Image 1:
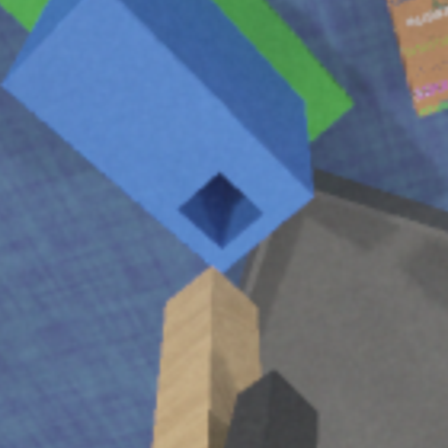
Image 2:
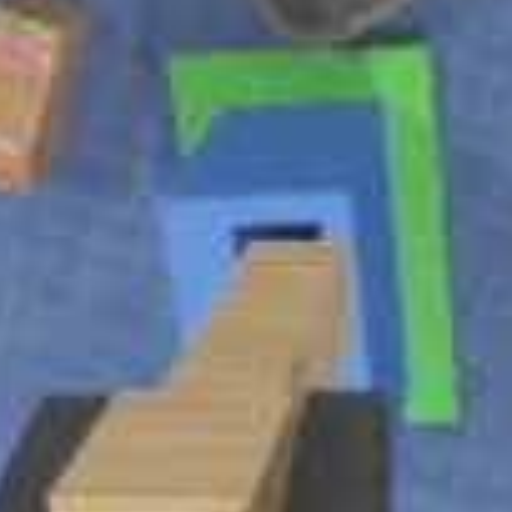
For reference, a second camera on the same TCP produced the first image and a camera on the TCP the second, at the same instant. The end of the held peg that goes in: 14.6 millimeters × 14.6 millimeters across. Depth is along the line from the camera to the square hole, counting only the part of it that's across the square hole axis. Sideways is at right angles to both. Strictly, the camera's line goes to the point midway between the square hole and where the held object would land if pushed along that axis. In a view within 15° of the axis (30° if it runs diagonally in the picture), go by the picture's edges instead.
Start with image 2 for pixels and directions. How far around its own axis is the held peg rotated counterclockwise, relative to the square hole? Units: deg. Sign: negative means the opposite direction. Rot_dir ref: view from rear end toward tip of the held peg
-2

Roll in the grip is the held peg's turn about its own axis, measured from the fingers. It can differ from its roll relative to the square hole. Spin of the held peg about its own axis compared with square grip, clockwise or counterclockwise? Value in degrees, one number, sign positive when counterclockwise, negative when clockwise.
0

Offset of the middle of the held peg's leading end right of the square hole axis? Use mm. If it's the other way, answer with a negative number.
5

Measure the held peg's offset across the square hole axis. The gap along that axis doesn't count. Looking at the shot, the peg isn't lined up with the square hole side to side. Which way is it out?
Right

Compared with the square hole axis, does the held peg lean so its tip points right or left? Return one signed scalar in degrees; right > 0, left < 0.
2

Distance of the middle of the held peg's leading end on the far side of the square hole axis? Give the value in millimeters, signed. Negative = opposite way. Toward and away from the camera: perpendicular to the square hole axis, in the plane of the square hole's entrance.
-9

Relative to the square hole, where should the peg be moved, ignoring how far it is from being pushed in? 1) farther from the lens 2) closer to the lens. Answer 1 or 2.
1
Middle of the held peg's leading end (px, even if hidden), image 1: [212, 302]
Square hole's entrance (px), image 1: [221, 211]
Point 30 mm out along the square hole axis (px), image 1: [216, 276]
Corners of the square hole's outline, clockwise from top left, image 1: [176, 209], [219, 171], [264, 213], [222, 249]
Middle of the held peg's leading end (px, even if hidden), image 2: [303, 284]
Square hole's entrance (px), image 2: [280, 265]
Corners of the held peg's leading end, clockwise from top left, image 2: [258, 245], [341, 246], [346, 322], [266, 322]
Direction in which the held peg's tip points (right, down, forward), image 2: [0.03, -0.47, 0.88]
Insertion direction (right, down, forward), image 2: [0.00, -0.46, 0.89]
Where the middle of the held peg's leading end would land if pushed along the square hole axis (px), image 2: [323, 229]
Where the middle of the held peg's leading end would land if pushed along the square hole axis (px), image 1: [216, 247]
